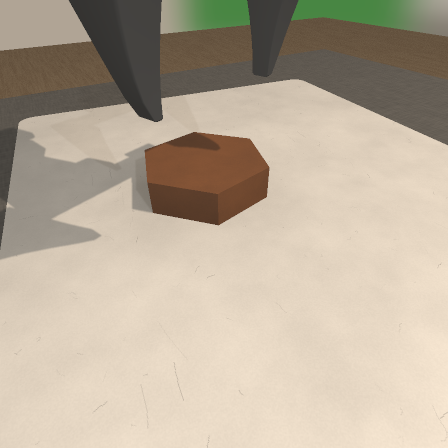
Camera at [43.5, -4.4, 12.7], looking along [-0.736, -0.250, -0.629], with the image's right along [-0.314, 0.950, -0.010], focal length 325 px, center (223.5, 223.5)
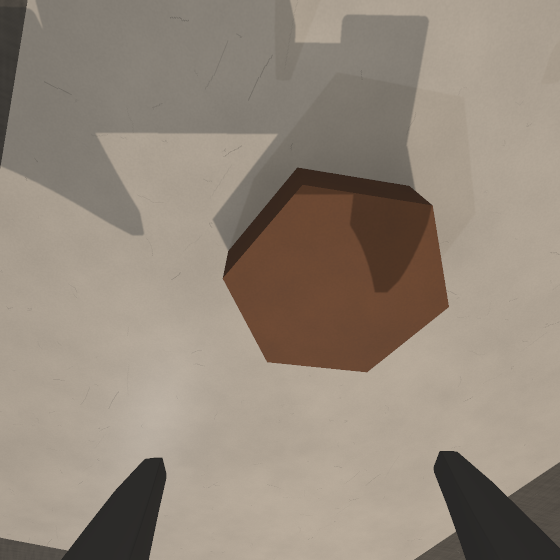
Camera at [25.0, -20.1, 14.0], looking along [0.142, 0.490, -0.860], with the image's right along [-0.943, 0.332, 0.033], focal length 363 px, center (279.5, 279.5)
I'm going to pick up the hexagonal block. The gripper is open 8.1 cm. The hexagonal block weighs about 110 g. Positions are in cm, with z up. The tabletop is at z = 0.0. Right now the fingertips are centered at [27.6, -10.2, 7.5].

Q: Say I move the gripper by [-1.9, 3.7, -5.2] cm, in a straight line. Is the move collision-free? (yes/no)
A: yes
